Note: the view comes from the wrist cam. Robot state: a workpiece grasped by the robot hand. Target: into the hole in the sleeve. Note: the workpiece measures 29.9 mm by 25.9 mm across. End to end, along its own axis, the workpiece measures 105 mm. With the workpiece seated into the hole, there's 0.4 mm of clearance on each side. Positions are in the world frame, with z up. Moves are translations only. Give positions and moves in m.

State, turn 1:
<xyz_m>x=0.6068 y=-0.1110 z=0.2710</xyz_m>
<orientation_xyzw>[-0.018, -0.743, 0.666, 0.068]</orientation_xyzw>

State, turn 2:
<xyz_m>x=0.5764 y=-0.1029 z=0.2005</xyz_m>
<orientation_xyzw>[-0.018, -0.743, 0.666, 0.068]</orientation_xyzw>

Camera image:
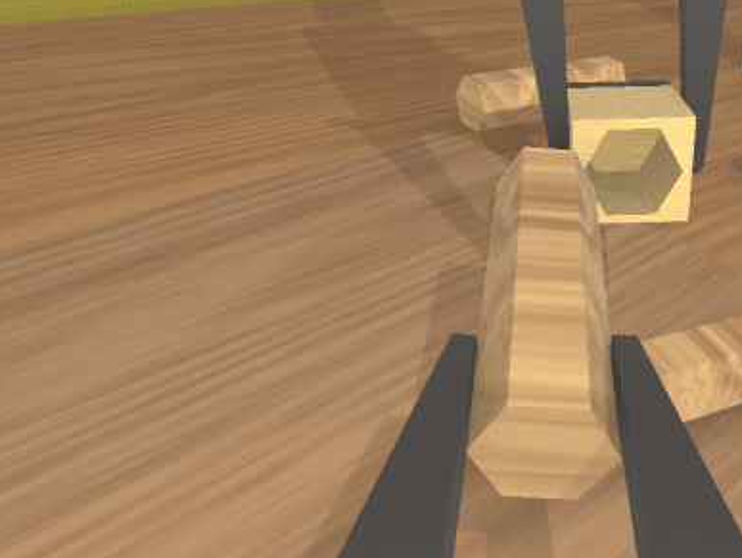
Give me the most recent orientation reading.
[-0.018, -0.743, 0.666, 0.068]
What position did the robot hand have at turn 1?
x=0.6068 y=-0.1110 z=0.2710
